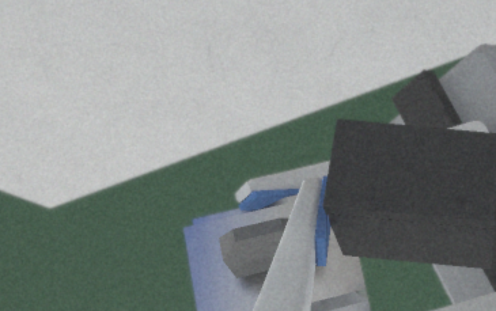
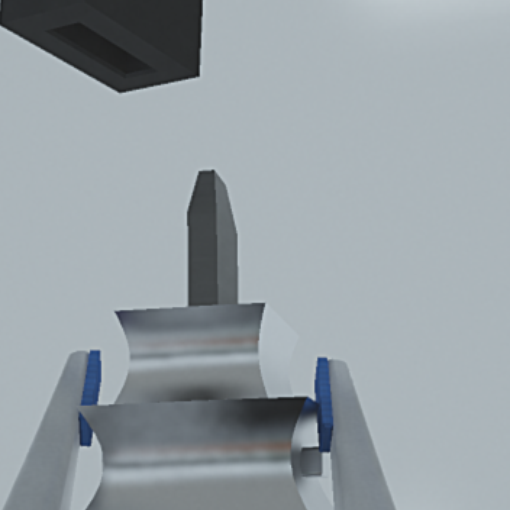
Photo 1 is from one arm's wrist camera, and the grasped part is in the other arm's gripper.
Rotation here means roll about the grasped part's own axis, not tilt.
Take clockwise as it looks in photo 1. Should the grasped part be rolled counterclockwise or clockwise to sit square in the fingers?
Counterclockwise

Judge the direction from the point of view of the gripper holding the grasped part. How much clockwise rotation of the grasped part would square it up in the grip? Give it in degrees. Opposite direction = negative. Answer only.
13
